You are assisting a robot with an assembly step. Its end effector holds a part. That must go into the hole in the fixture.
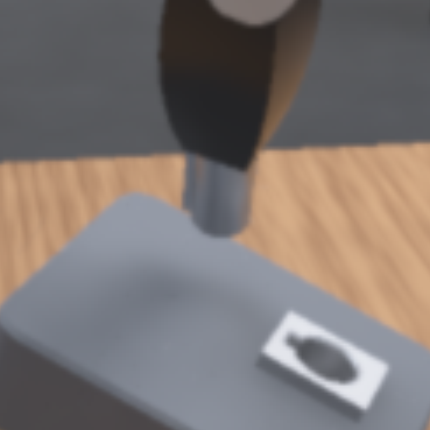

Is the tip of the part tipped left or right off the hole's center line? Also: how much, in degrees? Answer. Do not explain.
13 degrees right

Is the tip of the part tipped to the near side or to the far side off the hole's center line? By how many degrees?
17 degrees to the far side

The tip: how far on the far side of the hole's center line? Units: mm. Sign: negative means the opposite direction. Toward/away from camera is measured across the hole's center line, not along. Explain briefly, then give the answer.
Tip at (220, 218), hole at (327, 359)
Gap along the axis ≈ 8.3 mm
Pushed straight in, it lands at (202, 257)
Its miss has a component of 34.8 px to the far side
Scale that way ≈ 2.85 px/mm
Offset = 34.8 / 2.85 = 12.2 mm
Answer: 12.2

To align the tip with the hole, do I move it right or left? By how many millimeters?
27.3 mm right
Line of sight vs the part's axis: 48 degrees
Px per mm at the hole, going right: 5.8
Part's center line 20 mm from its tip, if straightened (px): (265, 117)
